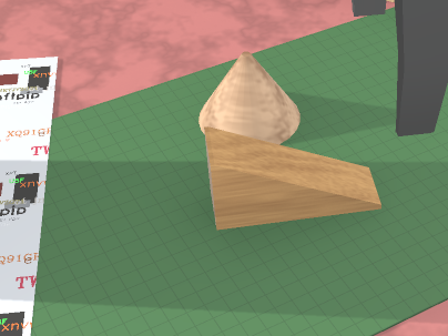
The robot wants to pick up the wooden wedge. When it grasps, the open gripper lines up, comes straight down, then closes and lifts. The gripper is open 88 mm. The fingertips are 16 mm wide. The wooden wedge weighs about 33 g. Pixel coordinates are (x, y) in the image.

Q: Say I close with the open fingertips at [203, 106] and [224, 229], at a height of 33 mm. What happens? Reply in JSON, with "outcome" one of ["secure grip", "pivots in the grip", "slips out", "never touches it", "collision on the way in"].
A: {"outcome": "secure grip"}
